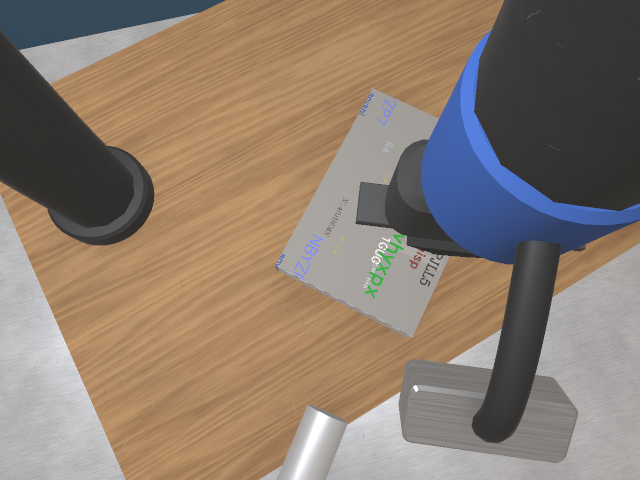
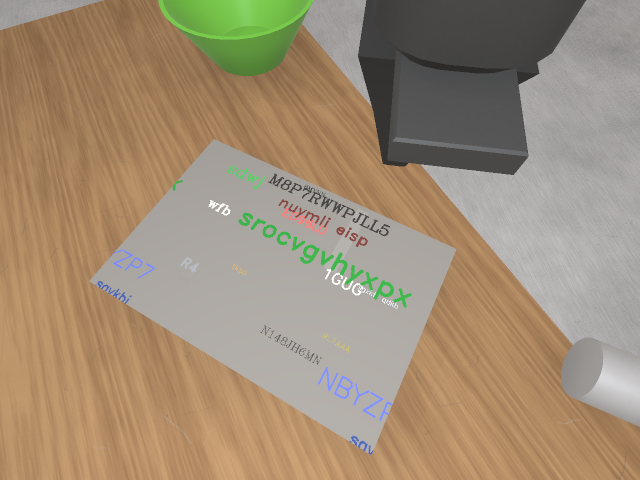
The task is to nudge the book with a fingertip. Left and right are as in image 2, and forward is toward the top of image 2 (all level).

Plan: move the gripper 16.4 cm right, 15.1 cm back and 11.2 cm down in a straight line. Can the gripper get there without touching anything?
No
